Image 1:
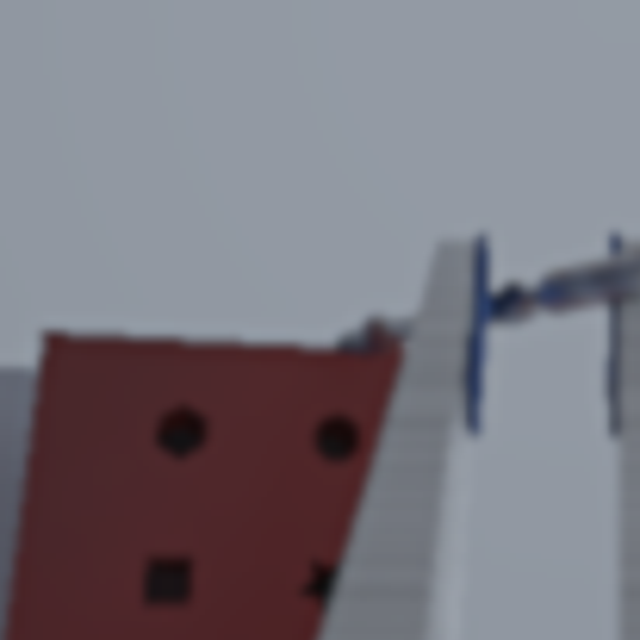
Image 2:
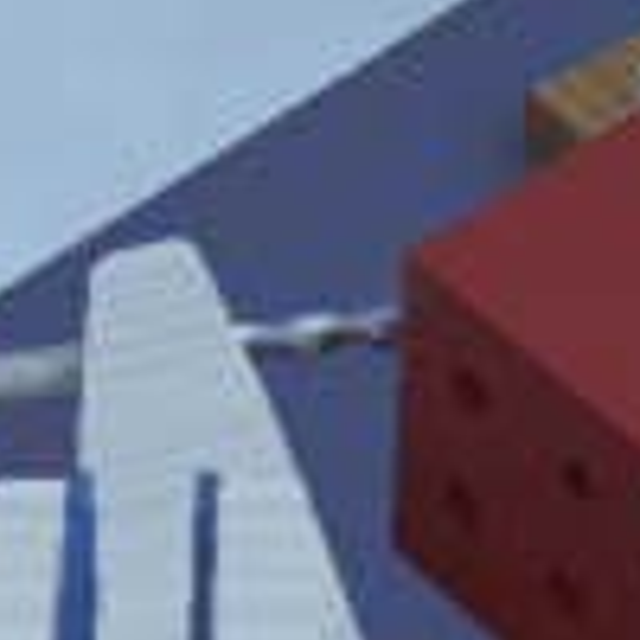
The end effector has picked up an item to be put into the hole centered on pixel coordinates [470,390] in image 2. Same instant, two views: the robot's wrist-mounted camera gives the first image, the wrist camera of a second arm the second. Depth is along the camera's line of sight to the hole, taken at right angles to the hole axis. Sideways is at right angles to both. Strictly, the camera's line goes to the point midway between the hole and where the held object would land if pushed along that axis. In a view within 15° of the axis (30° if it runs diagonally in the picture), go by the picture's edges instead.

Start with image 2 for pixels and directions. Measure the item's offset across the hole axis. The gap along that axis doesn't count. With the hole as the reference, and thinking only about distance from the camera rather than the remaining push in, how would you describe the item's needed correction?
Closer to the camera
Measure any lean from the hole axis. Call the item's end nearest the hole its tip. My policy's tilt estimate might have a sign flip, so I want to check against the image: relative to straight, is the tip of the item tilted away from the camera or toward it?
The tip is tilted away from the camera.
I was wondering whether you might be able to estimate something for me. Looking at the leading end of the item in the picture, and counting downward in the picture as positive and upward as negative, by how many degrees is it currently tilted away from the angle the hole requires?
+14.6°
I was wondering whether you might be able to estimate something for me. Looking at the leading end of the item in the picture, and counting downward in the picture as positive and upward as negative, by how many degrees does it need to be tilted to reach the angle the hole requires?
-14.6°
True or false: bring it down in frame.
True
